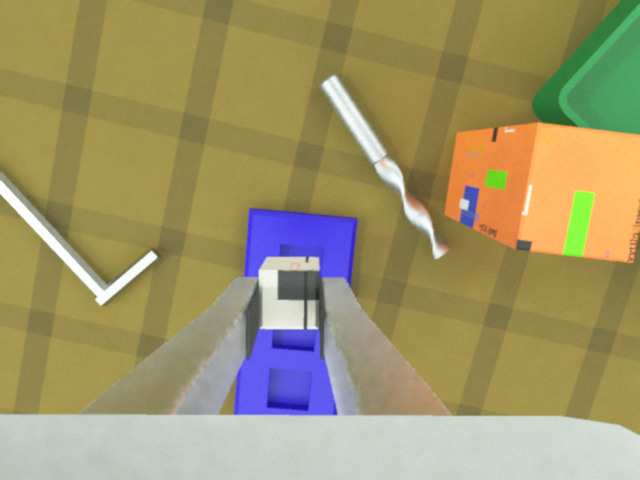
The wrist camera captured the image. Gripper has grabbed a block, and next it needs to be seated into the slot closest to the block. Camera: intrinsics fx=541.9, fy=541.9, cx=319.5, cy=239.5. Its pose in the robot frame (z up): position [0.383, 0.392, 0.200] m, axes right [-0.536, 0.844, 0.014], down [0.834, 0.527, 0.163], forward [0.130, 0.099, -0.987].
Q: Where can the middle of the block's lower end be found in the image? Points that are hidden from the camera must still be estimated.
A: (293, 281)
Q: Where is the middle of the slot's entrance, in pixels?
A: (300, 267)
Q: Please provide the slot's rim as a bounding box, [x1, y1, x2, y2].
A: [276, 243, 324, 290]
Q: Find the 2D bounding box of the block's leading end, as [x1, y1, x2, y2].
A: [270, 259, 315, 304]
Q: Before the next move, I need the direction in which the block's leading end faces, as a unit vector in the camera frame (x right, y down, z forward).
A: [-0.01, -0.12, 0.99]
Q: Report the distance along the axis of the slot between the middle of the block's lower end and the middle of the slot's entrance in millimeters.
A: Unclear when looking along the axis: about 30 to 51 mm. A side view would settle it.
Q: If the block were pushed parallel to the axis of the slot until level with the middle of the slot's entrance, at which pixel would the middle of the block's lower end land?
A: (296, 257)
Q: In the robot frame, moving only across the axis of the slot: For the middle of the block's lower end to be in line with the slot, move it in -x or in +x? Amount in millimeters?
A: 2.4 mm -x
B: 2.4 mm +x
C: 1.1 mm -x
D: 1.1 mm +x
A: B
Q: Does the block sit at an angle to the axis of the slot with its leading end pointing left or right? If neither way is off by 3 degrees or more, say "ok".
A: ok
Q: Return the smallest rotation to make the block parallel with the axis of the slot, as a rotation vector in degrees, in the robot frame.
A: [-2, 2, 0]
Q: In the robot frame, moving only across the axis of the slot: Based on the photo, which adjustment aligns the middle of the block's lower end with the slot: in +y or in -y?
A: +y
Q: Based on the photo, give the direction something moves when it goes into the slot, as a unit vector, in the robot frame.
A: [0.00, 0.00, -1.00]
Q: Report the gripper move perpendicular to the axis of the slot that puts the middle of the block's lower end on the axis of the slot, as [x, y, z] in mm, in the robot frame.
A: [2.4, 3.1, 0.0]
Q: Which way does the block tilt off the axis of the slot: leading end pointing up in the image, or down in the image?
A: down
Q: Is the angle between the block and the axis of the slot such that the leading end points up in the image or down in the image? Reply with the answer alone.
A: down
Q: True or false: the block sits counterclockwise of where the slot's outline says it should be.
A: True.
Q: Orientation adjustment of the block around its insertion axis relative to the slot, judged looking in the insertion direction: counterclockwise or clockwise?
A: clockwise
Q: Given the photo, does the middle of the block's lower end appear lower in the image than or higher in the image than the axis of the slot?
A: higher
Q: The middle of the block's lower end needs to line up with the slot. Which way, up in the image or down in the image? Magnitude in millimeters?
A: 3.7 mm down
